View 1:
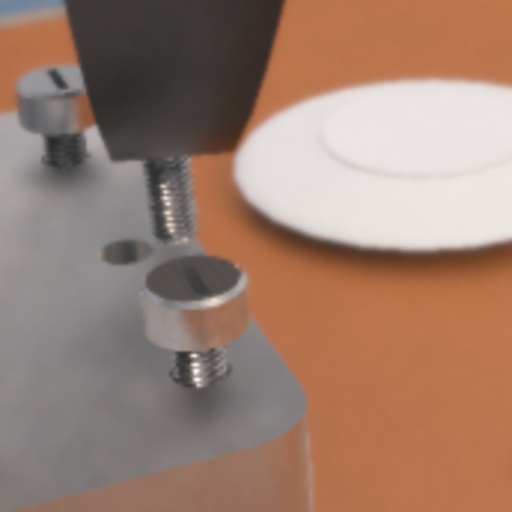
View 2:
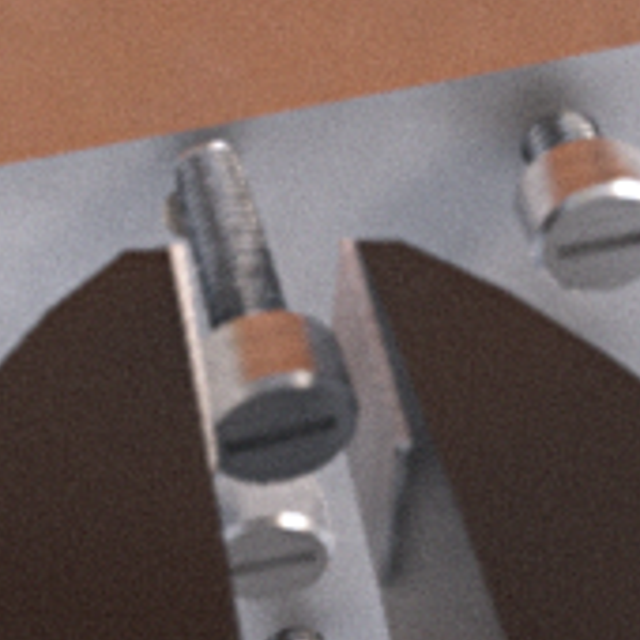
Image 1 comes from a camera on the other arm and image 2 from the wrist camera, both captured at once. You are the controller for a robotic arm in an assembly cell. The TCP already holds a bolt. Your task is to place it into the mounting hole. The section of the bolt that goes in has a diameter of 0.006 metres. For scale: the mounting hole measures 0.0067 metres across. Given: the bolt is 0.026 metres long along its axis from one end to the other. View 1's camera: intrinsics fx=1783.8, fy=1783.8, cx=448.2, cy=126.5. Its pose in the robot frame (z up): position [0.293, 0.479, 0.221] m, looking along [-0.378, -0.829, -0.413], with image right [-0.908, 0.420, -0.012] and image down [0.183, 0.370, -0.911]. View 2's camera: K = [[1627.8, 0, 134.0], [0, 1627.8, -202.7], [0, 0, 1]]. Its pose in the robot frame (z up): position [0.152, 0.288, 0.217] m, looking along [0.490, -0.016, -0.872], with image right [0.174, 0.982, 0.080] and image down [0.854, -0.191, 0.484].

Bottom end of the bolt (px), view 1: (175, 233)
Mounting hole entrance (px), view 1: (125, 251)
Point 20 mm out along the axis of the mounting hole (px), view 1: (111, 104)
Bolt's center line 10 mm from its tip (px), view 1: (166, 163)
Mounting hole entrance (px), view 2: (200, 211)
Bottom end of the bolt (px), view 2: (207, 168)
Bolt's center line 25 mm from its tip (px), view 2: (279, 429)
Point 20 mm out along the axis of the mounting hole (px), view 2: (232, 404)
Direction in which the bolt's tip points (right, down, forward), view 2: [-0.16, -0.52, 0.84]
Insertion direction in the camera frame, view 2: [-0.08, -0.48, 0.87]
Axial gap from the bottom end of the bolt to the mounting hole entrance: 1.8 mm
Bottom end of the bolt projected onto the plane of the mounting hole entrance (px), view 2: (205, 153)
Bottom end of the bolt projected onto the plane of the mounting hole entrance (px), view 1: (176, 246)
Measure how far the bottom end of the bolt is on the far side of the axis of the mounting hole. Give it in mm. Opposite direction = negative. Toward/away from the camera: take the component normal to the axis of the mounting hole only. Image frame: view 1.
0.2
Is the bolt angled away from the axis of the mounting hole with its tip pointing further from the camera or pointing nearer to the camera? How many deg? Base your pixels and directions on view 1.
Further, 5°
